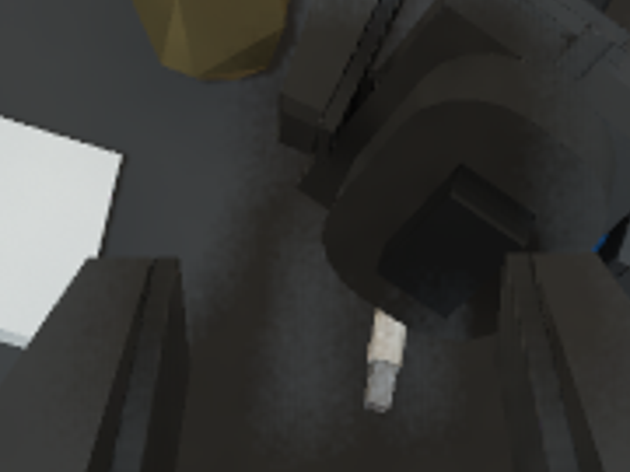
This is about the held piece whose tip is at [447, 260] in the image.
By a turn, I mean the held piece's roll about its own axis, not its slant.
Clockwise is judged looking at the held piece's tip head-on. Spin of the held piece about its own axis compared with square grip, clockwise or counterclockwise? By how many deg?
13° clockwise
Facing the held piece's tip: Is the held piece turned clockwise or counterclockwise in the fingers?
Clockwise
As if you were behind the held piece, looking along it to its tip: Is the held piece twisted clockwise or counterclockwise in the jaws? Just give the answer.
Counterclockwise
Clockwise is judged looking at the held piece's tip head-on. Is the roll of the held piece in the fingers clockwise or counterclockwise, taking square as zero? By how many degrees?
13° clockwise
